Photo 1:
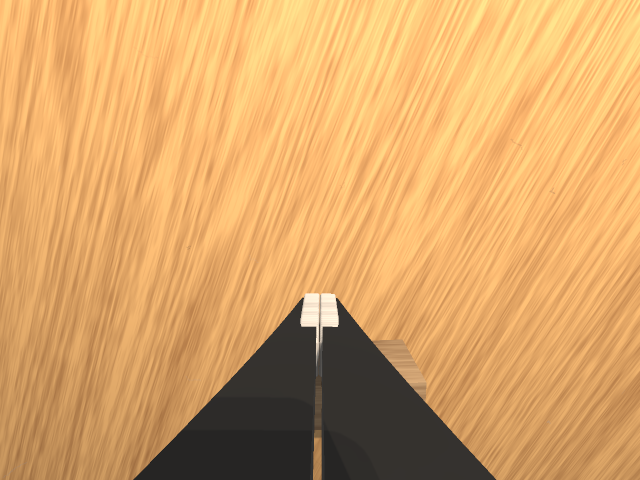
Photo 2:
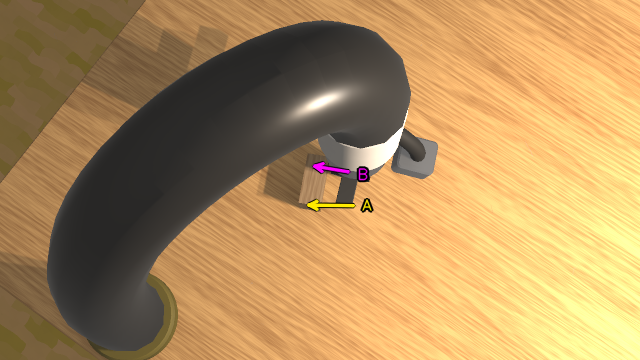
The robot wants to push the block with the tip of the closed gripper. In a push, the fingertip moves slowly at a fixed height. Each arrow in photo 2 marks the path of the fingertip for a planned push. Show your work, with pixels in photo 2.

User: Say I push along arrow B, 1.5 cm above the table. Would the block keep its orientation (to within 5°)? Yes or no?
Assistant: Center of mass: (314, 182)
Path: (348, 171) to (314, 166)
Looking along the push, its line passes 1.7 cm right of the center of mass.
Pushing on the right turns it counterclockwise.
Answer: No
